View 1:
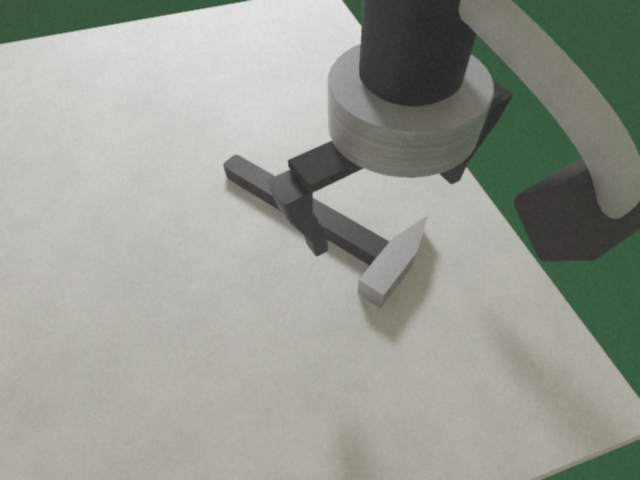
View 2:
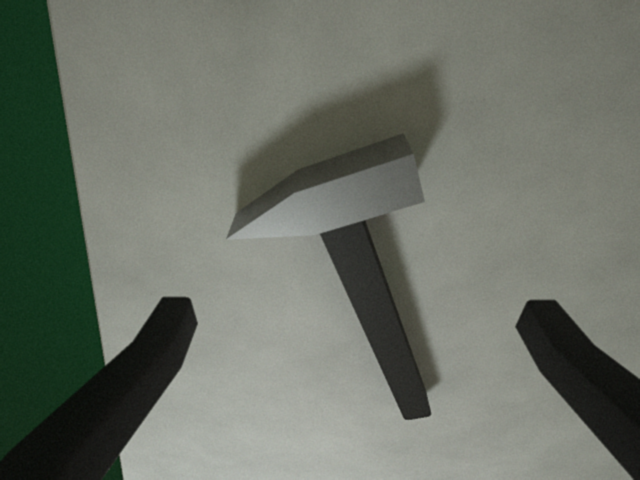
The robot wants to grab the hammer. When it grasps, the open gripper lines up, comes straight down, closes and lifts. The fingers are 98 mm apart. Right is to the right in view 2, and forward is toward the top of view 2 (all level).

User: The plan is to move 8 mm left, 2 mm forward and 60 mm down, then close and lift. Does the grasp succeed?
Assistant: Yes

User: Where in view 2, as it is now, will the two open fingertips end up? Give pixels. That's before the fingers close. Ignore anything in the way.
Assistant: (215, 203) and (443, 204)
